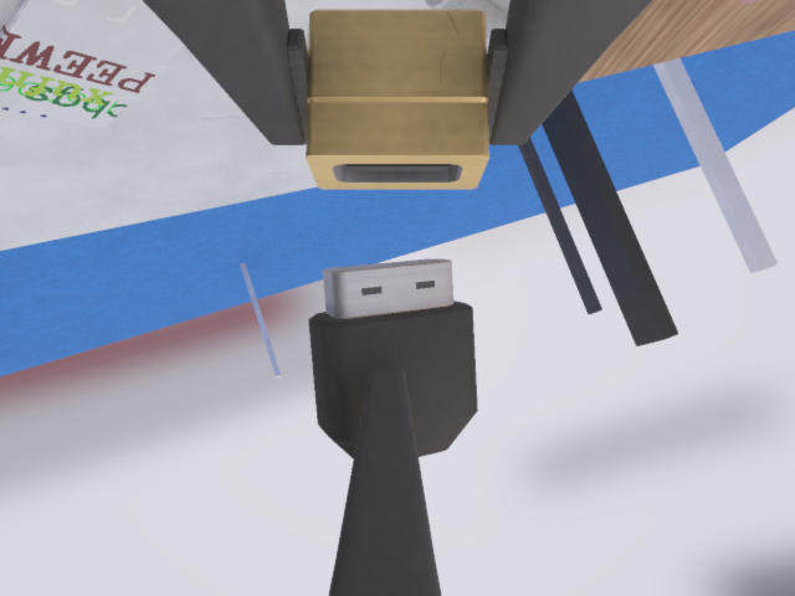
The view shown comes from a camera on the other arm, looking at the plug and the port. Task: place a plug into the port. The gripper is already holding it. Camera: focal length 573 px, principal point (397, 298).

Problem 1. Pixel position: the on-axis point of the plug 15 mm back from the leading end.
(394, 356)
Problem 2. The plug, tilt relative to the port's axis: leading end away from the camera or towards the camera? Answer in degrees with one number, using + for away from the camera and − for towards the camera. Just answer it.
-16
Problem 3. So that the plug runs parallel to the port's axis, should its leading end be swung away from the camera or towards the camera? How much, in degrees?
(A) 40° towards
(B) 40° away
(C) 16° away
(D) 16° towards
C
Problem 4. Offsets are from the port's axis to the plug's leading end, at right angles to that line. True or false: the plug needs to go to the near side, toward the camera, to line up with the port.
True
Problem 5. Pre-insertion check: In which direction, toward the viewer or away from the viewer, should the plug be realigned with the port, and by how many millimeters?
Toward the viewer, 1.2 mm
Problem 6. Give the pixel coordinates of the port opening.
(397, 173)
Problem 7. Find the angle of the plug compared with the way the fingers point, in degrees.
18°
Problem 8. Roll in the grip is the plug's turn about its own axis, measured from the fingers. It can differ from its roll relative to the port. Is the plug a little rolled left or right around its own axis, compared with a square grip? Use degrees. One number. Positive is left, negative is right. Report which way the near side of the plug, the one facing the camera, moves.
-22
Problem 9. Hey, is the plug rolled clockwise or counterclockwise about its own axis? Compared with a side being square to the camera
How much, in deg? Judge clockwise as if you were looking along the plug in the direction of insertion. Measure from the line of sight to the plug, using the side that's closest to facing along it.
clockwise, 22°
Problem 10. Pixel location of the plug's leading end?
(387, 264)
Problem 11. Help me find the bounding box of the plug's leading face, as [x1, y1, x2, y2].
[322, 258, 451, 271]
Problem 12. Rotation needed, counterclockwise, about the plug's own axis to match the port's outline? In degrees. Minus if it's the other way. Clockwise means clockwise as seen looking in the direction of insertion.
22
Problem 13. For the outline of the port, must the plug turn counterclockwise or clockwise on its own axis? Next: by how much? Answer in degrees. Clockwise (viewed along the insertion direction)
counterclockwise, 22°
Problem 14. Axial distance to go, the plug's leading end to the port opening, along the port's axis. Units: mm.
14.5 mm
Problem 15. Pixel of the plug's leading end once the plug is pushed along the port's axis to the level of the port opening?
(388, 176)
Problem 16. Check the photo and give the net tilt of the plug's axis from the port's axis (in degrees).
16°
